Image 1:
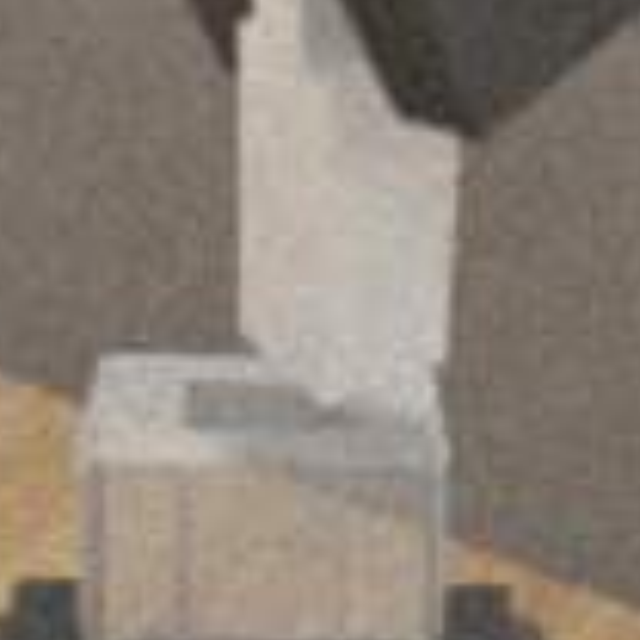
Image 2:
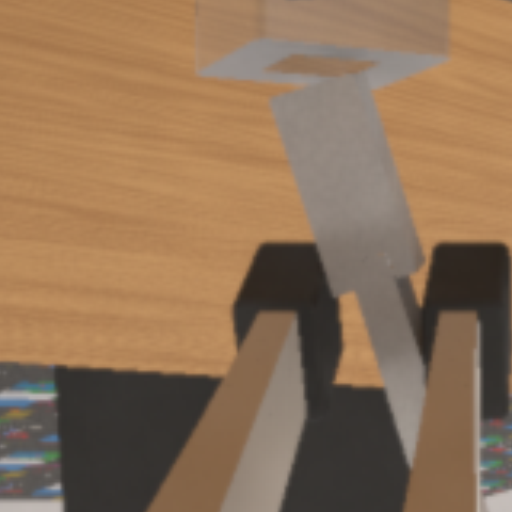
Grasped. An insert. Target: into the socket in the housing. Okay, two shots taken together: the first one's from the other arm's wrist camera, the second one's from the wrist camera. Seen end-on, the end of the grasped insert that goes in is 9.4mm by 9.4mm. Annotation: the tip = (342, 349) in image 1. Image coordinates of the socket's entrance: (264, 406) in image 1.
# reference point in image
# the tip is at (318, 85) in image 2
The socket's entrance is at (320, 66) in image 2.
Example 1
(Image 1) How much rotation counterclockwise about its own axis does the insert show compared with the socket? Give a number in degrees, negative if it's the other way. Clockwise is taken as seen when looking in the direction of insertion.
33.4

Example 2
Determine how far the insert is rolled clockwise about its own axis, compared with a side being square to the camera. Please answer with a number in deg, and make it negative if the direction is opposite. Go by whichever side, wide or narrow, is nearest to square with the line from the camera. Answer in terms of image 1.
-35.0
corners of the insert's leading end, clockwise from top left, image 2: (270, 97), (350, 72), (363, 73), (287, 97)
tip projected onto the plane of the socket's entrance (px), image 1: (341, 396)
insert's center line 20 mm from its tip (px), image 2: (375, 261)
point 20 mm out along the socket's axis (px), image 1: (266, 89)
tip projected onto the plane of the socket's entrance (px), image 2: (317, 56)
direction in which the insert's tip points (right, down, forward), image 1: [-0.01, 0.79, 0.62]
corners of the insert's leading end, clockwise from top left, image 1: (246, 337), (360, 295), (439, 362), (323, 407)
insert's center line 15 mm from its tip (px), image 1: (348, 142)
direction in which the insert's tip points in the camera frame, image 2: [-0.29, -0.95, -0.14]
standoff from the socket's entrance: 3.1 mm
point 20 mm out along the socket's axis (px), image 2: (322, 245)

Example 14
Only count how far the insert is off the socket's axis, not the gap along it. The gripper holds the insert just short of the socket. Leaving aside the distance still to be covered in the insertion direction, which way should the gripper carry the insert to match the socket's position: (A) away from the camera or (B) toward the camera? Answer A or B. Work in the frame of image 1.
B

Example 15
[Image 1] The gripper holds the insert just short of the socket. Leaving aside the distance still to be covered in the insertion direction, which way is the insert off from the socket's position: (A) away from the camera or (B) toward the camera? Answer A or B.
A

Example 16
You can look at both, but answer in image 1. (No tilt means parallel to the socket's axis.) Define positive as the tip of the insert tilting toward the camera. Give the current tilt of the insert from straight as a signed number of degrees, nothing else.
-18.8

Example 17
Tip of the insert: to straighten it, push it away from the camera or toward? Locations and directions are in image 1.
Toward

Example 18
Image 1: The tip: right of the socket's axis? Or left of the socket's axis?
right

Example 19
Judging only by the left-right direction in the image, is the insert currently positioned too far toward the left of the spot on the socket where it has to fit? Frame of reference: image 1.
No

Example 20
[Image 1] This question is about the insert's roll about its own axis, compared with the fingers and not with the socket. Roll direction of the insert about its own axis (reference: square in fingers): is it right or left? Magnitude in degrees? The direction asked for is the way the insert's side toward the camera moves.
0.6° right
